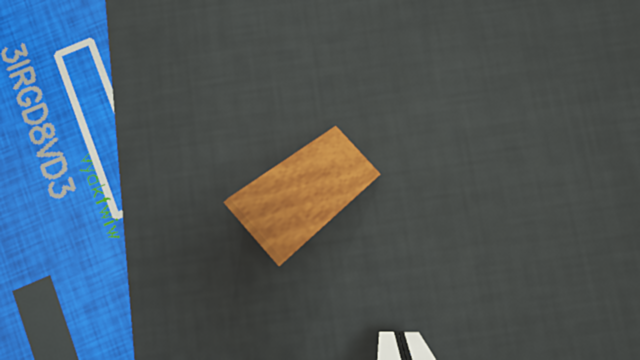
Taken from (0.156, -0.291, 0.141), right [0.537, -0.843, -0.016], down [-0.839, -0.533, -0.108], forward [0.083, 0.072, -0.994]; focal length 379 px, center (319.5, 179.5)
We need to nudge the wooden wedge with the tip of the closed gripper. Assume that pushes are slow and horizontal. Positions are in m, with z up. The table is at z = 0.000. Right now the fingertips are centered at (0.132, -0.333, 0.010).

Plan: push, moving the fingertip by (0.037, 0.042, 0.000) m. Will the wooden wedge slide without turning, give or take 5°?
No.
